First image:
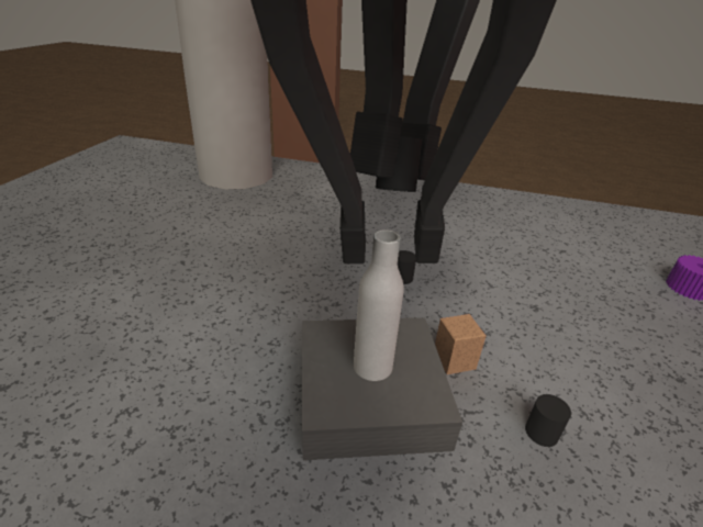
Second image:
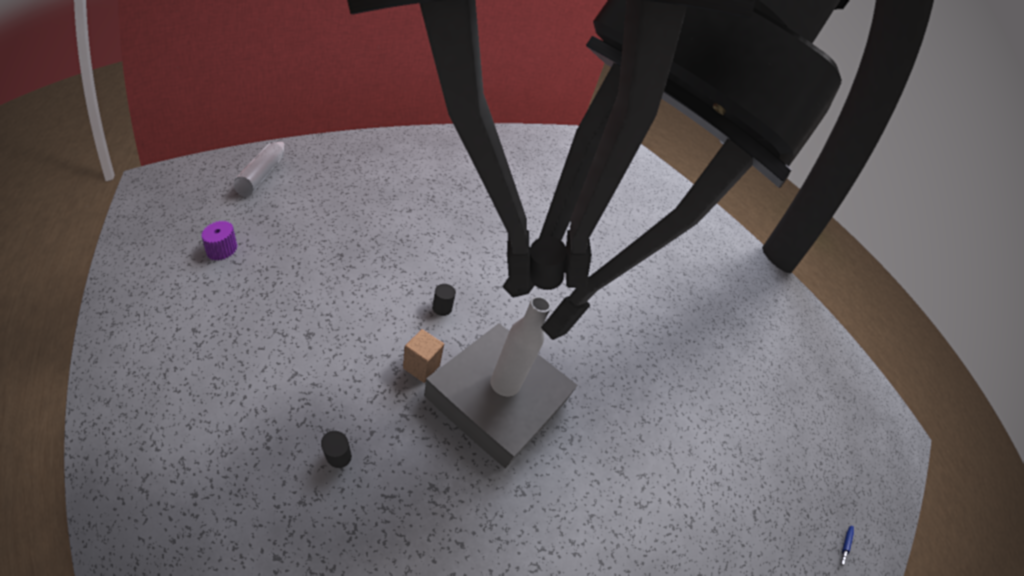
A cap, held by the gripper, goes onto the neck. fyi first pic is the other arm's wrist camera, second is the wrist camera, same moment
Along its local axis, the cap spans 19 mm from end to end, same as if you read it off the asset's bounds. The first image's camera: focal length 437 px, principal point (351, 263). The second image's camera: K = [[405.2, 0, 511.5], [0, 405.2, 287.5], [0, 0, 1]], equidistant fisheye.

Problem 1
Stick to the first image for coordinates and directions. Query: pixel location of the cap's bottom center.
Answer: (395, 190)

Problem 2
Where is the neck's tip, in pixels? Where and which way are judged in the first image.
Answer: (387, 236)

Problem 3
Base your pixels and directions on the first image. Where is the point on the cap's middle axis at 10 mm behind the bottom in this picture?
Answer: (398, 162)

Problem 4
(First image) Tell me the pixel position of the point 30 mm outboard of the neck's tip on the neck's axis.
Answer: (395, 162)

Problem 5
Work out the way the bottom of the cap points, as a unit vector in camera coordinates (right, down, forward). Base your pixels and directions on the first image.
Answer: [-0.08, 0.97, 0.21]

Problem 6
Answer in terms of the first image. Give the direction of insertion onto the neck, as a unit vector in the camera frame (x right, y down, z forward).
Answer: [-0.05, 0.83, 0.55]

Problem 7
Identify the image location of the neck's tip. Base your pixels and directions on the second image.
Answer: (540, 304)

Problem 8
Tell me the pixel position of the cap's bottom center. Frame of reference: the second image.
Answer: (547, 276)

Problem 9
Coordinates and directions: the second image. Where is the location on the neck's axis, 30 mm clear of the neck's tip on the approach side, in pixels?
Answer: (561, 257)

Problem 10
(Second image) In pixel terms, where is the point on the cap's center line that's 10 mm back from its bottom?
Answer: (547, 262)

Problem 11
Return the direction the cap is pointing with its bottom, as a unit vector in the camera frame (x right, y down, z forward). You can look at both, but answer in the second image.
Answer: [0.04, 0.53, 0.84]

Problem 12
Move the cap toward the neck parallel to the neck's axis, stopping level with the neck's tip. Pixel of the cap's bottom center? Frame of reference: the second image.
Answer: (535, 303)

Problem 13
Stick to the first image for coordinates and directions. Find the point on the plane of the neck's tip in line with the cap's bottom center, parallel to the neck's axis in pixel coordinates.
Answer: (390, 233)

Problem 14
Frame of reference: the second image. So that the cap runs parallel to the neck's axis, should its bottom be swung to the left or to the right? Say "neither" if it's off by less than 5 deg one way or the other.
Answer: Left

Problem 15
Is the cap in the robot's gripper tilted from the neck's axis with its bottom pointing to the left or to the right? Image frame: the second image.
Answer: Right

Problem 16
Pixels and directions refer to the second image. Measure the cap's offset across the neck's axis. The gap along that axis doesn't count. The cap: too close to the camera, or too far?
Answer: Too close

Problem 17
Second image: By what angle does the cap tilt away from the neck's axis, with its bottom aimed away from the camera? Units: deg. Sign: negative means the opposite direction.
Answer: 18.7

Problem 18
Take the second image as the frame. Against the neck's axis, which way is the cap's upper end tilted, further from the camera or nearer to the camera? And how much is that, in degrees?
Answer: 18.7 deg nearer

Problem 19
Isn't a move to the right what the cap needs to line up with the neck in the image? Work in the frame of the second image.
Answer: Yes

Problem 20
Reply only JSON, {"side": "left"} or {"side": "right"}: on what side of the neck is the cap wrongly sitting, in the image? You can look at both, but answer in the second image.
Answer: {"side": "left"}
